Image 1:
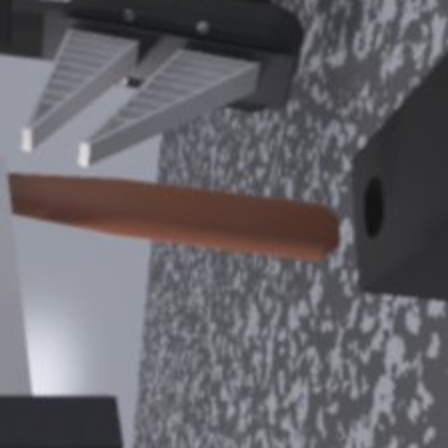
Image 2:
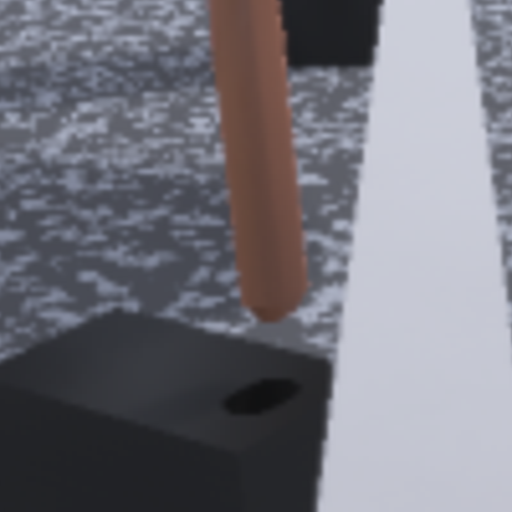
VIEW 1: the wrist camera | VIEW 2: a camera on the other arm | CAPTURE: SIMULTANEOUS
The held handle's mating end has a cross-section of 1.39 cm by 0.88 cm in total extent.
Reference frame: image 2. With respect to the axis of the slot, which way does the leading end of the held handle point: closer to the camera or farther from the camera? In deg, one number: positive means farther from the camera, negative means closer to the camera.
-0.4

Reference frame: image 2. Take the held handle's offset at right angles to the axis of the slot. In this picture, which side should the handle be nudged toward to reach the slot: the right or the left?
It should be nudged toward the left.

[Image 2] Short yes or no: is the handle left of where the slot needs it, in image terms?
No

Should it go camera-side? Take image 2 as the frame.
Yes.

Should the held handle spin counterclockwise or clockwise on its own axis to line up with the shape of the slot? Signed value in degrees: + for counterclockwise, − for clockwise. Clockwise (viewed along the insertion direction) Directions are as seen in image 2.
-3.5

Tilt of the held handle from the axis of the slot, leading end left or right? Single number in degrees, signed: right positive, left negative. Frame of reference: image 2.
+1.2

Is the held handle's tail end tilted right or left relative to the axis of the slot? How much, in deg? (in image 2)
Left, 1.2°
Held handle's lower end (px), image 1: (335, 233)
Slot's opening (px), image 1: (373, 207)
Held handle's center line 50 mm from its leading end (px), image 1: (117, 206)
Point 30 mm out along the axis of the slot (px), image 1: (245, 193)
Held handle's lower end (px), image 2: (277, 314)
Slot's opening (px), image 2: (261, 396)
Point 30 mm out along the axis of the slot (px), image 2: (246, 229)
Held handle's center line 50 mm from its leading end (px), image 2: (246, 32)
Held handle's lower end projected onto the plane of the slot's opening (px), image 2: (282, 371)
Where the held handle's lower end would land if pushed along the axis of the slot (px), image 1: (383, 239)

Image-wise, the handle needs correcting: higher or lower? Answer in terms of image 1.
Higher

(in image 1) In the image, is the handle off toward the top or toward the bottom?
Bottom
